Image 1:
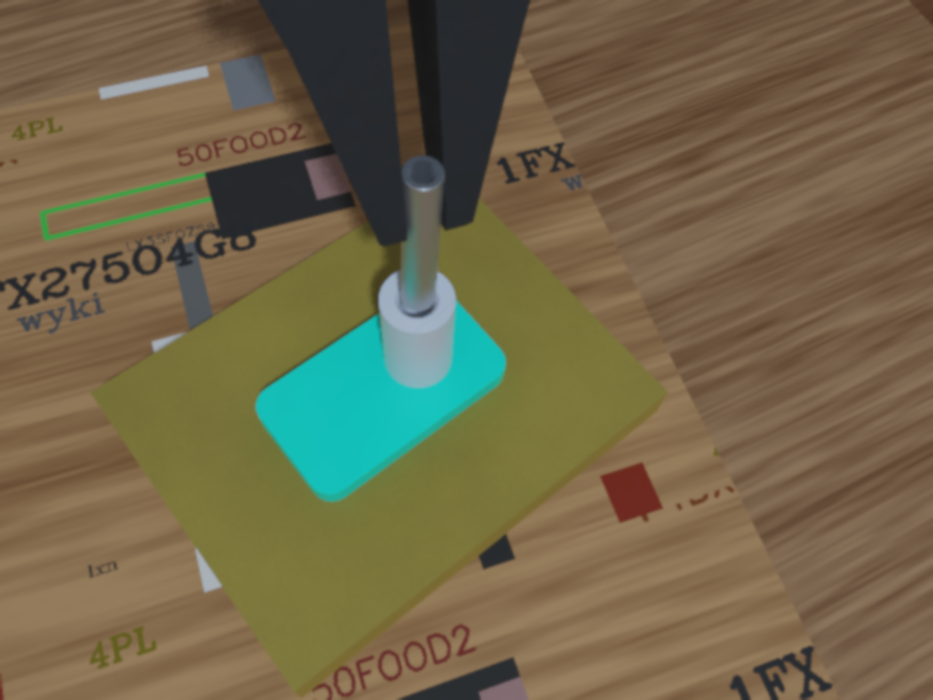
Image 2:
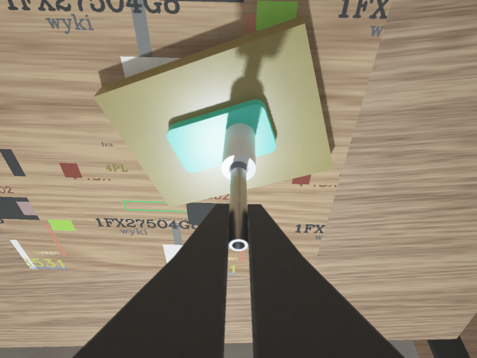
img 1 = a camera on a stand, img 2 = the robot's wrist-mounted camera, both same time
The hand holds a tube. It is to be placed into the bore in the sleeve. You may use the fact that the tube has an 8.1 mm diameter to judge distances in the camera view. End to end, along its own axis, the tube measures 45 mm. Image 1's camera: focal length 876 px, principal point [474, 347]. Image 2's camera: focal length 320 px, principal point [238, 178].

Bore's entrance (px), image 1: [417, 299]
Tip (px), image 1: [418, 295]
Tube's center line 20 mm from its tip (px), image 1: [420, 247]
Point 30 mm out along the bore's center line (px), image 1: [415, 225]
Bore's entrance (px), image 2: [238, 168]
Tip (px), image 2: [238, 173]
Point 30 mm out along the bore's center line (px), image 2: [236, 211]
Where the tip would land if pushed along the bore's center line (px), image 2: [238, 169]
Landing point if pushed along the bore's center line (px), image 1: [418, 301]
